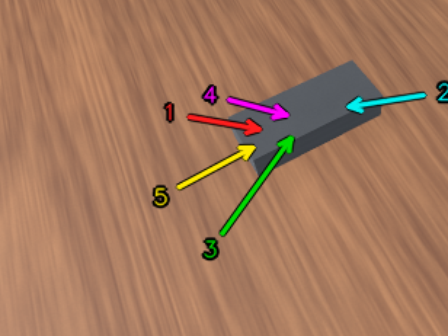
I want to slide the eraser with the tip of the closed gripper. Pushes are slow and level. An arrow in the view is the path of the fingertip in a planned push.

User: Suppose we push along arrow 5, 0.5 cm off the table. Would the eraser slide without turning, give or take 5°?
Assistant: Yes.
